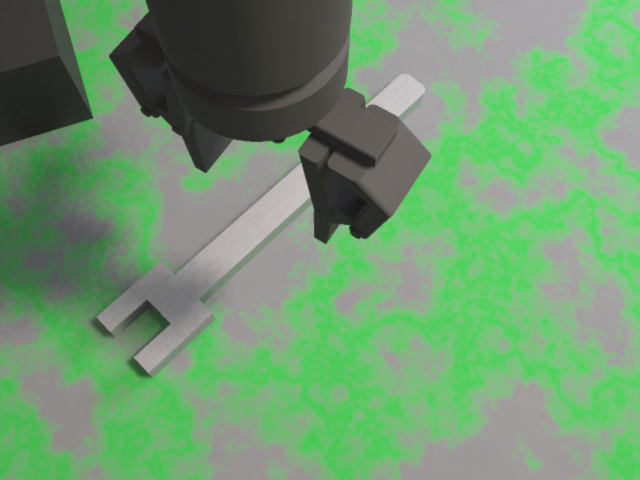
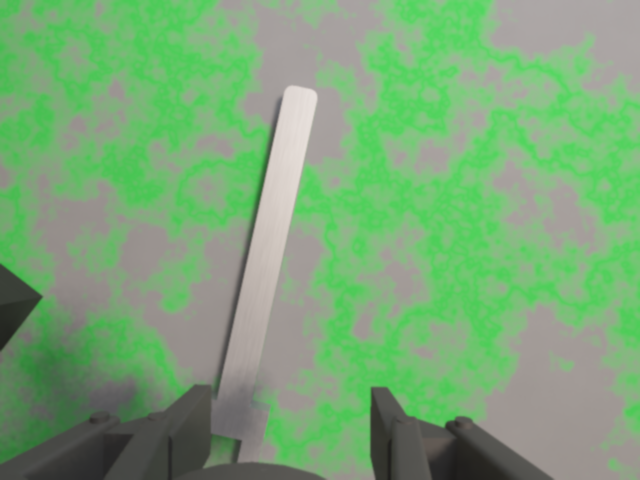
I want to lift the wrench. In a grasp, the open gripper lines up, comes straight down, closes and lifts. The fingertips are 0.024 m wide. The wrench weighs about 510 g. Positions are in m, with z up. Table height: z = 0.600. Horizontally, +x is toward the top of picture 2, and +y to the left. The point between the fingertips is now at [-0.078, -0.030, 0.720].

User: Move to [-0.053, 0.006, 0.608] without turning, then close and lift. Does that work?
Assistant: Yes.

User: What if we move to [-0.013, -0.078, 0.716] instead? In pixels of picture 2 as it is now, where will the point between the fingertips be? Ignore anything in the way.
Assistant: [426, 231]

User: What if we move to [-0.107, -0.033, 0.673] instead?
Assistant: [302, 440]
